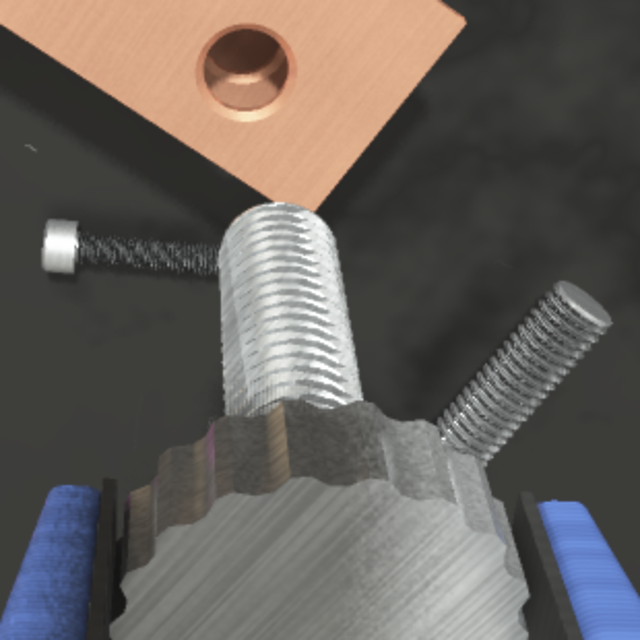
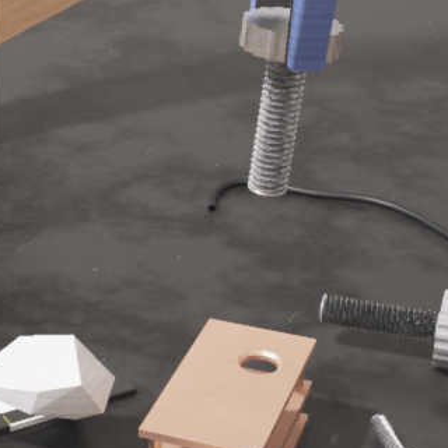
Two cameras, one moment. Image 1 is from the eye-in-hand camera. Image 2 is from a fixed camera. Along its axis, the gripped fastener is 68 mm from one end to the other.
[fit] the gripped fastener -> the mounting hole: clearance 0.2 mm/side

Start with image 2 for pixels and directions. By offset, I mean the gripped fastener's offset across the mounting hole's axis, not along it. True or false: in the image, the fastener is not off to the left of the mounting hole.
False
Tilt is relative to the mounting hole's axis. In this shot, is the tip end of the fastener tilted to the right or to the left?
It's tilted to the left.
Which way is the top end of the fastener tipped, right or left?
It's tipped right.
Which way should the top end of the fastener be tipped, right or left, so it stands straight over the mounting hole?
It should be tipped left.
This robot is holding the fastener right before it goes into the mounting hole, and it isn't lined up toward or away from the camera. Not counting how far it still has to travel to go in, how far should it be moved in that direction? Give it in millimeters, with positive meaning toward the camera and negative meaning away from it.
+1 mm
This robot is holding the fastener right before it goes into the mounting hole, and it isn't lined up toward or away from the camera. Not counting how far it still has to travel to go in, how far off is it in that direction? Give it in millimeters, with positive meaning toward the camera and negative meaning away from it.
-1 mm
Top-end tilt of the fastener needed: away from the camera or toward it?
The top end needs tilting 2° toward the camera.
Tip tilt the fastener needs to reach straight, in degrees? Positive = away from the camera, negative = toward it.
+2°
